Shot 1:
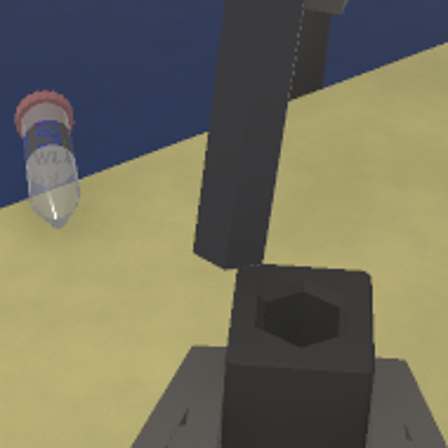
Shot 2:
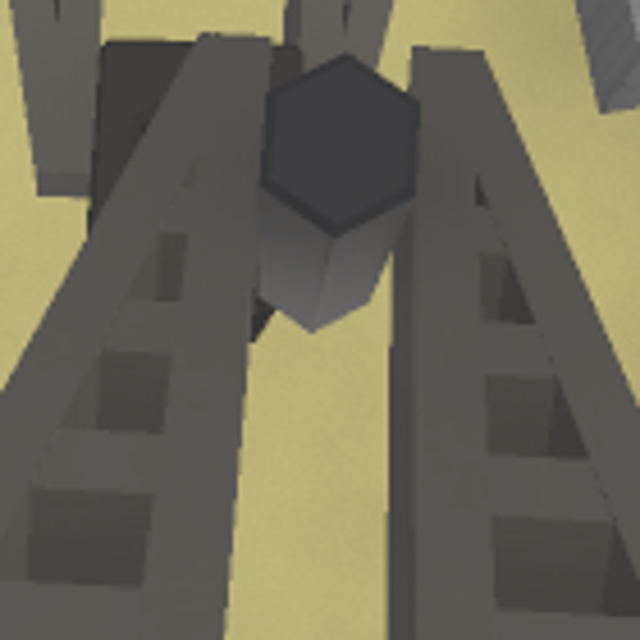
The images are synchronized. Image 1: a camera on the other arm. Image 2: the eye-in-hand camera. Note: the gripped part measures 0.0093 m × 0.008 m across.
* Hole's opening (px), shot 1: (302, 312)
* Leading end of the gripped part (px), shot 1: (229, 250)
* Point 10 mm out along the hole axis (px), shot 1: (309, 236)
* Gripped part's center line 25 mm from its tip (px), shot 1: (257, 54)
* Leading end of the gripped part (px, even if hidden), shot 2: (315, 265)
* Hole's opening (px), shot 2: (198, 157)
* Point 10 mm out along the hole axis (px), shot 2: (206, 130)
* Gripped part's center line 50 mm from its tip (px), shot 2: (338, 156)
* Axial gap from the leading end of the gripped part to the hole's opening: 1.9 mm
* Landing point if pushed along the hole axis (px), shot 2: (313, 269)
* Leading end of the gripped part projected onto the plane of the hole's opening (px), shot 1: (229, 264)

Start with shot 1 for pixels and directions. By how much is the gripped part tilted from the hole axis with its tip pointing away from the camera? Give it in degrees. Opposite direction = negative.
-2

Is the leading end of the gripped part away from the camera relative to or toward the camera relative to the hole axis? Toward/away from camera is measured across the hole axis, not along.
Away

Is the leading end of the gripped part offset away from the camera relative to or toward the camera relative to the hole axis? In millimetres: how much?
Away, 7.8 mm

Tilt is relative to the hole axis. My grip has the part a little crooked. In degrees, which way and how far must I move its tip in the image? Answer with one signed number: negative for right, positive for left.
-4°

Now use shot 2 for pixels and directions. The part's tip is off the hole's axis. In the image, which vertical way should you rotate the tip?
Down

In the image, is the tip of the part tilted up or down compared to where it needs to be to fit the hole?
up
